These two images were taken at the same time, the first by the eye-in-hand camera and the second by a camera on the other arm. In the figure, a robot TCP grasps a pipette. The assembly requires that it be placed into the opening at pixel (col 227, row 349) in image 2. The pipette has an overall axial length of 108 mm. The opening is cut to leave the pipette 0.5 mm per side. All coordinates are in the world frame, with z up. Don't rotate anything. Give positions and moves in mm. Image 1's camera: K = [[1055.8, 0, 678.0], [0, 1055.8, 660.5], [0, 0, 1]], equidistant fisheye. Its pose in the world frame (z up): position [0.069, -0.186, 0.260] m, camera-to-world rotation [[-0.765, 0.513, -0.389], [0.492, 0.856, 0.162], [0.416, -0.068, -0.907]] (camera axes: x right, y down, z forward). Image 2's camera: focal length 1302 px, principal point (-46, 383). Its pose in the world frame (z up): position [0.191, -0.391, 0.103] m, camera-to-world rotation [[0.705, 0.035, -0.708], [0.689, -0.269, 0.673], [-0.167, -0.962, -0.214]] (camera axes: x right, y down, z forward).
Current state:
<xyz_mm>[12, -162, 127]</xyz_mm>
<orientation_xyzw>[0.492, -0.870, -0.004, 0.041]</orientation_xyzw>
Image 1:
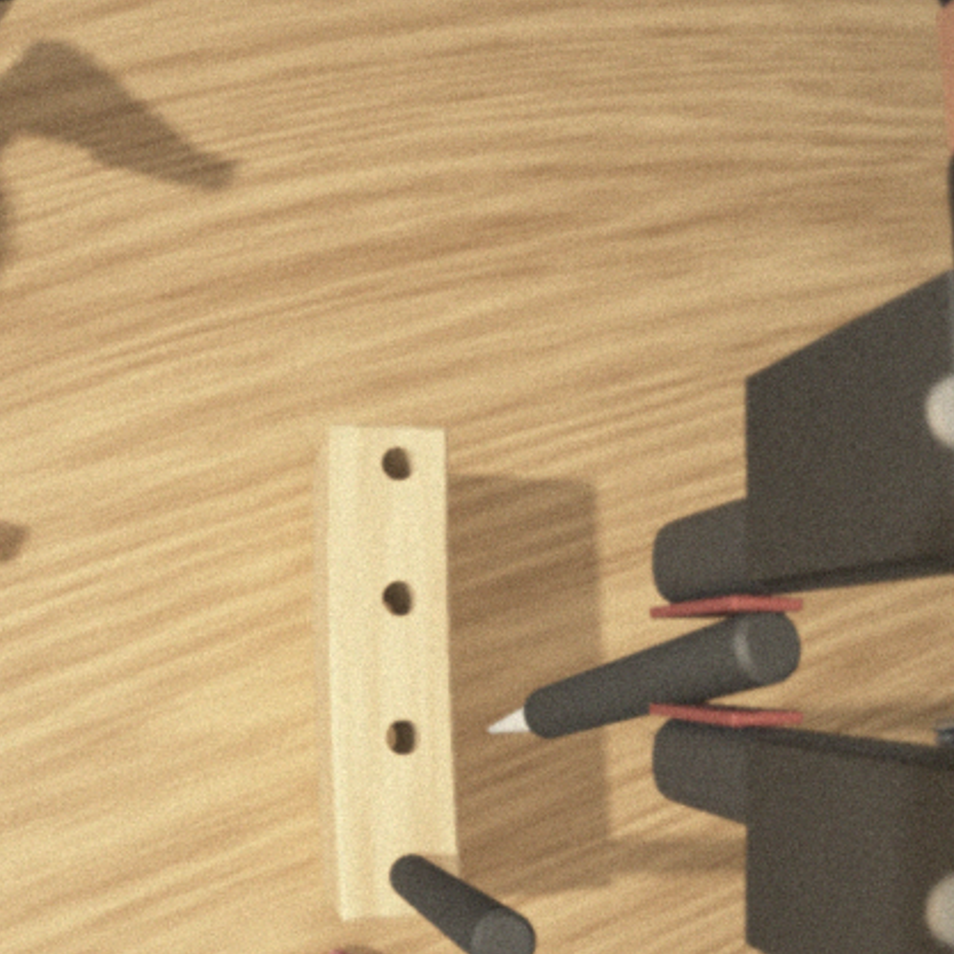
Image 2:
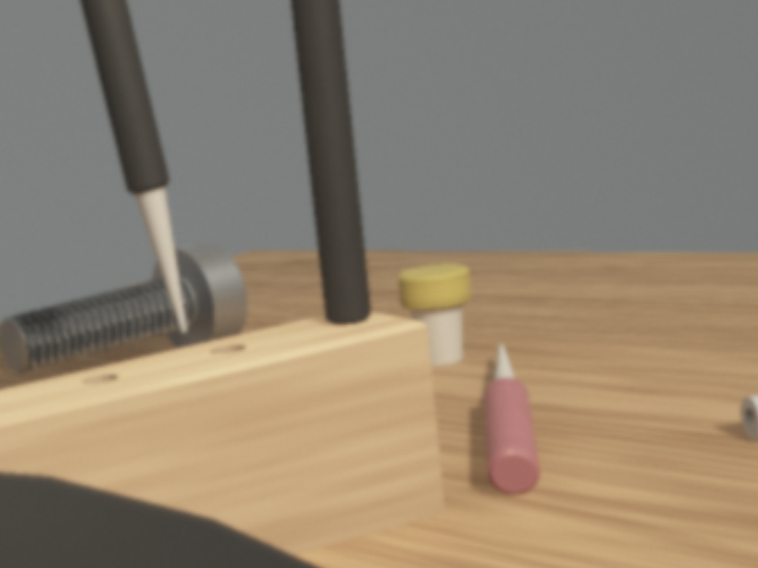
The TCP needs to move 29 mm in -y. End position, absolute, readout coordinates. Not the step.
[12, -191, 127]
